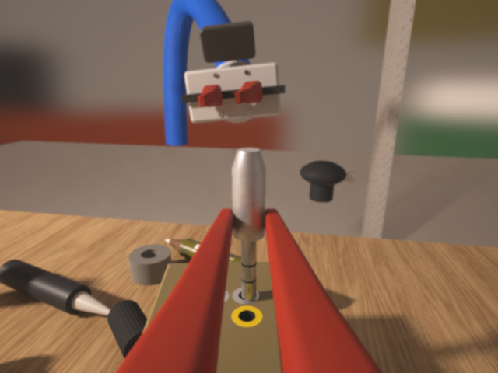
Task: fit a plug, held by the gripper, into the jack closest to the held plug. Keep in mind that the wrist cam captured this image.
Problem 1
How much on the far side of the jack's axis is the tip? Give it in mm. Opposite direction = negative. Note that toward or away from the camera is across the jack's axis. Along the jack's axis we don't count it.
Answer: -1

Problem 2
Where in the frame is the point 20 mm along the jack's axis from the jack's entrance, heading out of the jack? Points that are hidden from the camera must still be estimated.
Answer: [246, 254]

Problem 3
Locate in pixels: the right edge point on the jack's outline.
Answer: [253, 295]

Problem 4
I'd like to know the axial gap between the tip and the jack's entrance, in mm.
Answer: 0 mm

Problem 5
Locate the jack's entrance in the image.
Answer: [245, 295]

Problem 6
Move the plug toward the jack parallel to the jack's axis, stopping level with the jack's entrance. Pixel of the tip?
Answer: [248, 297]

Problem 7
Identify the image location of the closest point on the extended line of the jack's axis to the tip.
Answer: [245, 295]

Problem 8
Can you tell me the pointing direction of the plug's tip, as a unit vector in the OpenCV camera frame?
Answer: [0.00, 0.95, 0.30]

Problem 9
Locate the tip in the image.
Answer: [248, 297]

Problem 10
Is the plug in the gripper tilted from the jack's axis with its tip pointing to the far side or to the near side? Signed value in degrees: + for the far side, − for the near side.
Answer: 0

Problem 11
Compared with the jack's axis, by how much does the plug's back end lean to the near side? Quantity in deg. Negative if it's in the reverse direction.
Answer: 0

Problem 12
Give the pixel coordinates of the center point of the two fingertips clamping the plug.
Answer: [248, 217]

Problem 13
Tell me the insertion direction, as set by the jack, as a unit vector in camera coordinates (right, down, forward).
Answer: [-0.01, 0.95, 0.30]
